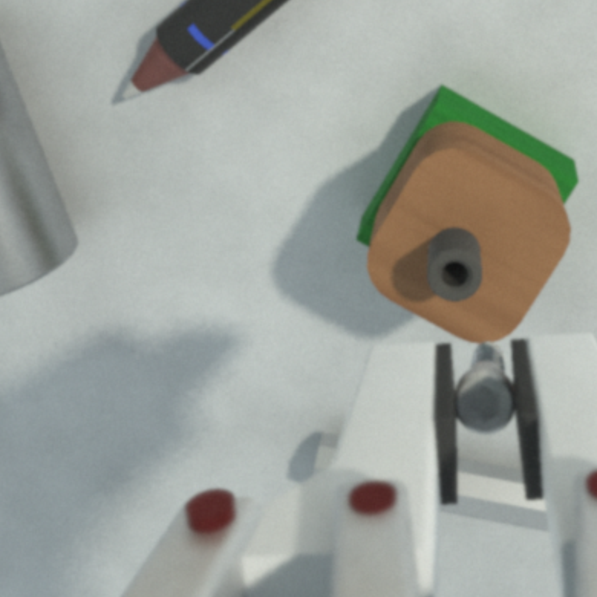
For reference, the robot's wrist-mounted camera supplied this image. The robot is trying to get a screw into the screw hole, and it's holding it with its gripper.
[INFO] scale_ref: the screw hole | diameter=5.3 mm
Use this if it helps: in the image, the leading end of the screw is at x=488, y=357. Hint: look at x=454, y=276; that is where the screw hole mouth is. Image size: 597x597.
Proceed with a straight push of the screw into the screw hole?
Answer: No. Swing the screw's rear end 3 degrees right and 16 degrees farther from the camera, pivoting on its leading end. Move the screw 5.2 mm left and 1.3 mm farther from the camera. Then guide it straight in.
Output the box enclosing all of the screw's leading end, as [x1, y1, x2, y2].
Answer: [473, 341, 504, 373]
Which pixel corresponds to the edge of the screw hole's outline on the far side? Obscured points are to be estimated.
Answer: x=455, y=289
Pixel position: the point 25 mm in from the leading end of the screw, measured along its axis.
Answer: x=485, y=395
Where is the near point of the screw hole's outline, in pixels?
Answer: x=454, y=263
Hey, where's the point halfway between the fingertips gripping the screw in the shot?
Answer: x=483, y=377
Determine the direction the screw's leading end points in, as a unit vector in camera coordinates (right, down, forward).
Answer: [0.08, 0.09, 0.99]
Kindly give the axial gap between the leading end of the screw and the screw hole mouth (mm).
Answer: 36.4 mm
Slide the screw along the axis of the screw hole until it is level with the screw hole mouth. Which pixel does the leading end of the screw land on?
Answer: x=481, y=268
